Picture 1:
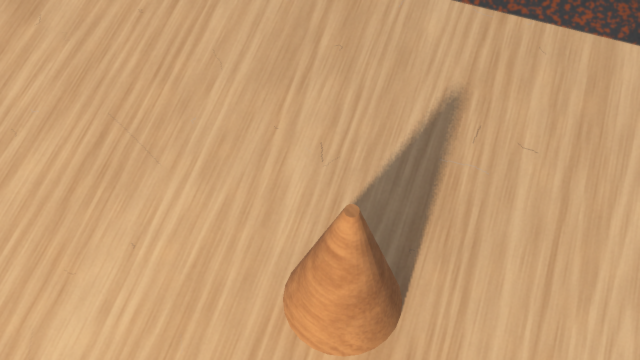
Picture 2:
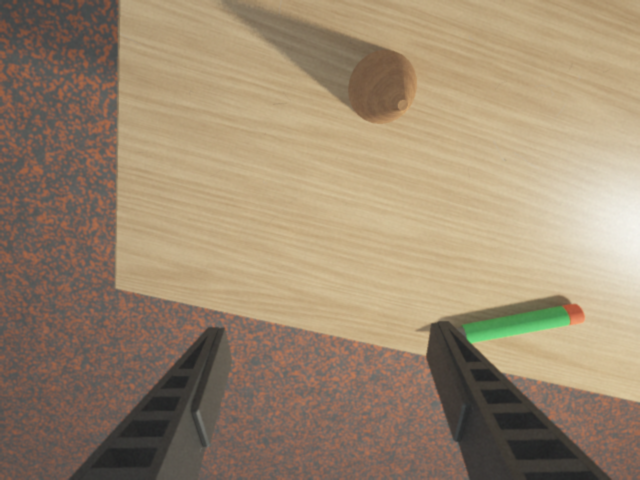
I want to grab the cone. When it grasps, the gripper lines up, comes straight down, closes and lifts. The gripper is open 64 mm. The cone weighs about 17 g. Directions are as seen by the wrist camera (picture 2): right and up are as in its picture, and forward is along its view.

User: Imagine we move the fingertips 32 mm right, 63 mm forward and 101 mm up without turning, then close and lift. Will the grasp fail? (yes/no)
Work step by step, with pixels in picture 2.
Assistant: Open fingertips: (324, 106) and (453, 101)
Their height above the table: 41 mm
Way in: clear.
The fingers overlap it by 19 mm from their tips.
Width at the pads: 14 mm
Once gripped, the pads press on it about 15° from head-on.
Weight: about 17 g
Center of mass: (387, 92), 1 mm horizontally from the middle of where it's gripped
The pads can hold that.
Answer: no
